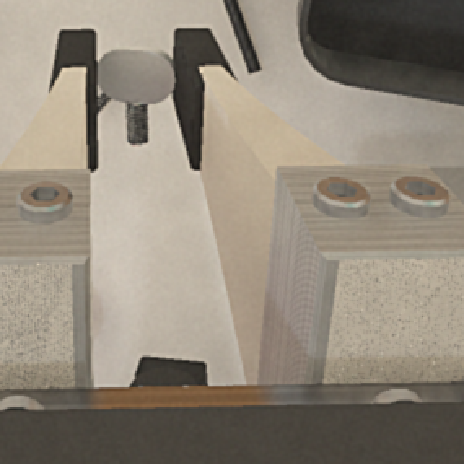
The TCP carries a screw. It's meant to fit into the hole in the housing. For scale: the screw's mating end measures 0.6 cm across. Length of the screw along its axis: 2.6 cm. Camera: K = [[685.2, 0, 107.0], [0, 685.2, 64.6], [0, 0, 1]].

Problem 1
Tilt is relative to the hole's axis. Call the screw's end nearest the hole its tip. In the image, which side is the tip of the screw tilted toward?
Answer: Left
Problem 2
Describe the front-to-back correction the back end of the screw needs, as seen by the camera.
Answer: Leaning away from the camera
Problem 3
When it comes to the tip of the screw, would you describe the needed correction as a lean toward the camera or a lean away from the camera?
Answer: Toward
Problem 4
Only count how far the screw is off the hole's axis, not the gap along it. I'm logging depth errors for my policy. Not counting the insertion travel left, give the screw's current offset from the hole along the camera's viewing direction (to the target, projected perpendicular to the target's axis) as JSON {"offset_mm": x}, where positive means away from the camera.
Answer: {"offset_mm": 10}
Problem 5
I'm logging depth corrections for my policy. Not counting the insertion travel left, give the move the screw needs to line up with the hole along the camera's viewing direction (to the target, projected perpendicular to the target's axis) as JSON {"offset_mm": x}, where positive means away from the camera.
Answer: {"offset_mm": -10}
